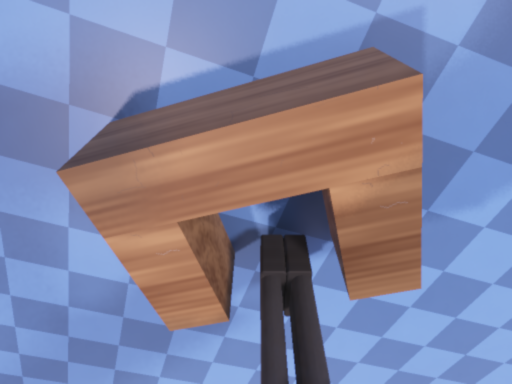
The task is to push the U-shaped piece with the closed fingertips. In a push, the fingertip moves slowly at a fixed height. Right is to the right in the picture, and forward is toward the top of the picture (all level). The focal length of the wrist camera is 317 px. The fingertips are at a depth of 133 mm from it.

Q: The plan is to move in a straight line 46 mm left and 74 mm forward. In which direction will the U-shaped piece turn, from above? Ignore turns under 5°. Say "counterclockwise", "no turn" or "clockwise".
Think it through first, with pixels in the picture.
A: The push goes from [281, 256] to [135, 70].
In the picture, it goes mostly up.
The center of mass is at [256, 190]. Projected to the push's height, it's at [256, 177].
The push's line passes left of the center of mass.
Pushing up, left of the center of mass, turns it clockwise.
Answer: clockwise

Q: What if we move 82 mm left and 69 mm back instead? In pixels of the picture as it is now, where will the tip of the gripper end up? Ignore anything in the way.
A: [124, 349]

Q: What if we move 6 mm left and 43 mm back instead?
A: [265, 319]

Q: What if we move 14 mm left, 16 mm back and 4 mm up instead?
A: [249, 288]

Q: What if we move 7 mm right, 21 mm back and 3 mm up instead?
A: [296, 295]
